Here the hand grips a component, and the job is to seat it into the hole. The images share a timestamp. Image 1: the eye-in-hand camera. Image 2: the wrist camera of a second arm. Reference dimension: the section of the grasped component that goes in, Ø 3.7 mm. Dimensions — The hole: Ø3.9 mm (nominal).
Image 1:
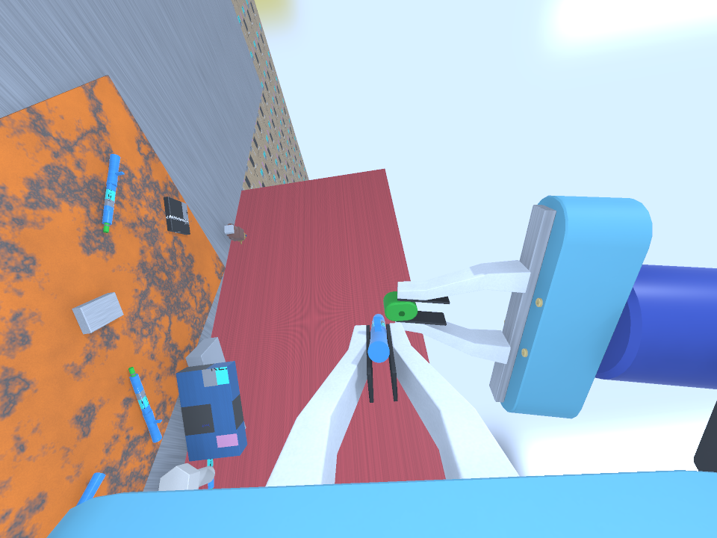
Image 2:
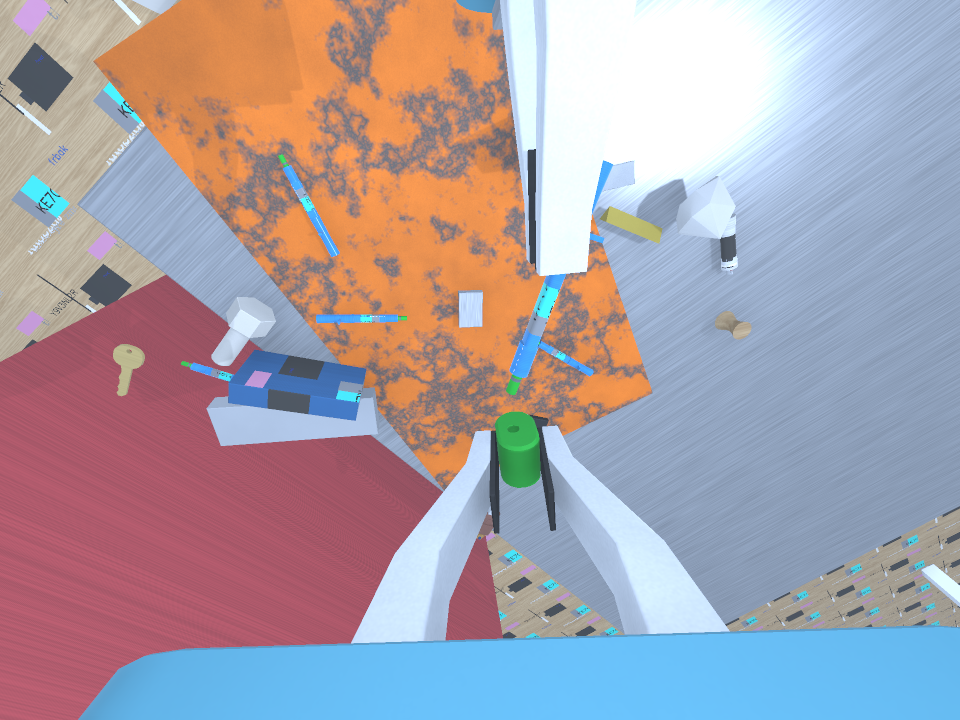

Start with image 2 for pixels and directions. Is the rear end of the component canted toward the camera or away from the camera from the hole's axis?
away
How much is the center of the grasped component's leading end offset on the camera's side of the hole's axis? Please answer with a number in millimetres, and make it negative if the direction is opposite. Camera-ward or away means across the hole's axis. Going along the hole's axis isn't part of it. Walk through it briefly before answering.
Image 2: leading end at (510, 392), hole at (513, 428)
Image 1: leading end at (378, 317), hole at (401, 313)
Let g be the gap along the axis, d the offset away from image 2's camera, and s the offset to the right in image 2
s ≈ 0.1 mm
In image 2 it looks 12.6 mm out along the axis: 0.79 g + 0.61 d = 12.6
In image 1 it looks -14.1 mm across the axis (right is positive): -0.97 d + 0.26 s = -14.1
Solving: g = 4.7 mm, d = 14.6 mm
So: -14.6
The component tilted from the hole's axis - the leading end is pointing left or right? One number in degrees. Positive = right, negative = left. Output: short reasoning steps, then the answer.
Leading end at (510, 392)
30 mm back along its center line: (541, 313)
If it were straight, that would be at (504, 311)
The difference has a component of 36.4 px right
At about 3.17 px/mm, that's 36.4 / 3.17 = 11.5 mm
Its rear end leans asin(11.5 / 30) = 23° that way, so its leading end points left
So: -23
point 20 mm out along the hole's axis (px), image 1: (406, 332)
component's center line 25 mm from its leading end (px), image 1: (378, 325)
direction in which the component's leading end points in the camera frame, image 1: [0.07, 0.00, 1.00]
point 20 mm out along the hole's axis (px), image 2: (509, 374)
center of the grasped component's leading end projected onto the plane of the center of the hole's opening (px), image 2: (511, 403)
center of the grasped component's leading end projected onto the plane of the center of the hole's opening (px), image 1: (378, 313)
